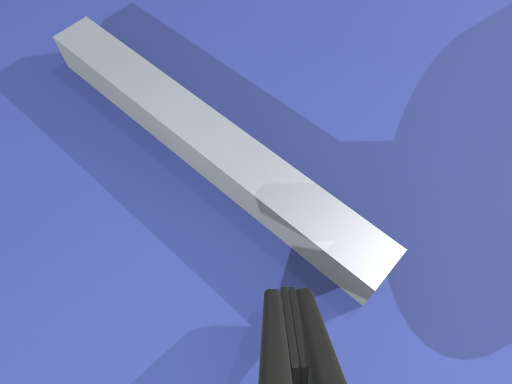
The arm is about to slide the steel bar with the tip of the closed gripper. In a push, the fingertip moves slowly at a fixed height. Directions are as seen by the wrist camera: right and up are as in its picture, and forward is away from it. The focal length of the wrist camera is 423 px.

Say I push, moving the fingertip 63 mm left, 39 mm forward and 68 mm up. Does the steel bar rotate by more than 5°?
No

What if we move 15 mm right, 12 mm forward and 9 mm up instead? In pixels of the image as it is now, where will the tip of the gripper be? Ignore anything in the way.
(327, 265)

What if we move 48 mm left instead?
(137, 301)

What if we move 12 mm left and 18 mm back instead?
(249, 318)
